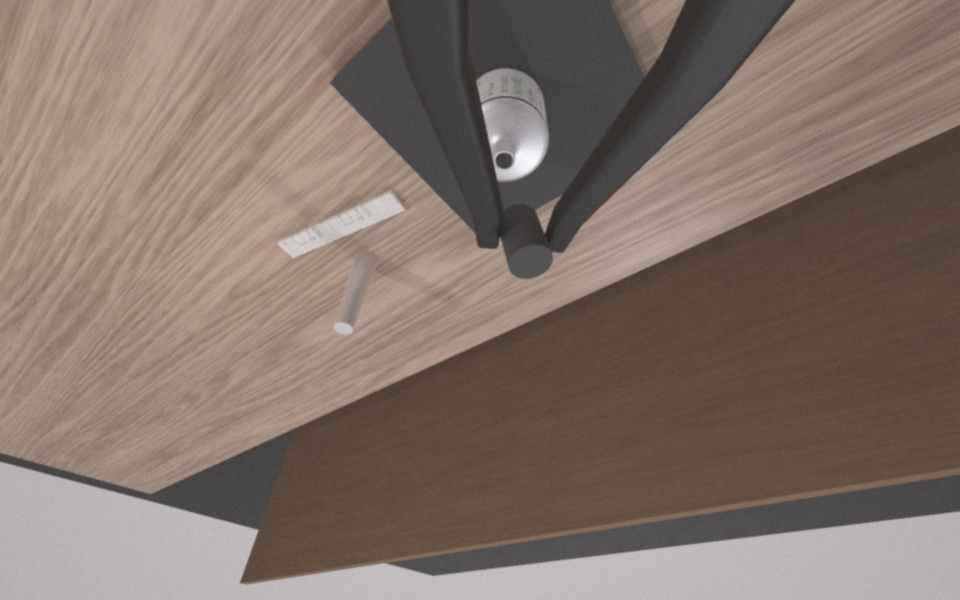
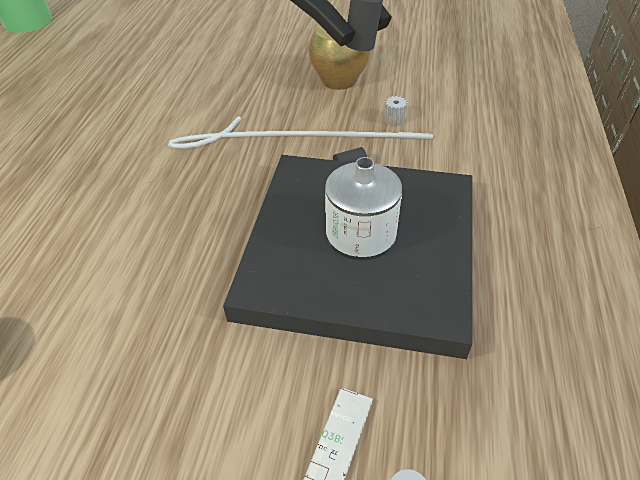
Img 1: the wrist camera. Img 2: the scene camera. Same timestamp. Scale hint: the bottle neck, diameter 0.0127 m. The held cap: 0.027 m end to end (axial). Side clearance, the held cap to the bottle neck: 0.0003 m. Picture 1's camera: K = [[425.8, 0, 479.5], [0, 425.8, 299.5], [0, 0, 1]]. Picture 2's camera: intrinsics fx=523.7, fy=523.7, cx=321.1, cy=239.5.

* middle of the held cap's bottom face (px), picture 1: (517, 220)
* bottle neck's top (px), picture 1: (504, 160)
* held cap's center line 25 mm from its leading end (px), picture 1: (529, 259)
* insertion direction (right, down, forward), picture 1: [0.04, -0.74, 0.67]
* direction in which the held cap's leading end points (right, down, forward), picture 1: [-0.14, -0.73, 0.67]
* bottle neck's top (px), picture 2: (365, 162)
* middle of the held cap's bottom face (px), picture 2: (359, 45)
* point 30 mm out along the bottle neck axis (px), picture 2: (367, 125)
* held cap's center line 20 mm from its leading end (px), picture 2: (365, 9)
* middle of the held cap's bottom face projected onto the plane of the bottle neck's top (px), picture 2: (355, 149)
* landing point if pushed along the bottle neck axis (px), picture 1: (514, 136)
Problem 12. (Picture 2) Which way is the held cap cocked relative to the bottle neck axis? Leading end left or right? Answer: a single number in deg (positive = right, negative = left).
-7.2
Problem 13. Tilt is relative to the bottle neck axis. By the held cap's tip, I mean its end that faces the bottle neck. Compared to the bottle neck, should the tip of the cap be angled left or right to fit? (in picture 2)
Right.
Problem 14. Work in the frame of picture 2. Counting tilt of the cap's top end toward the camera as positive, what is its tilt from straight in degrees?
-7.4°
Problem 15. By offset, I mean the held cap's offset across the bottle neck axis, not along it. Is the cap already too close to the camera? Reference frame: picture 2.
No
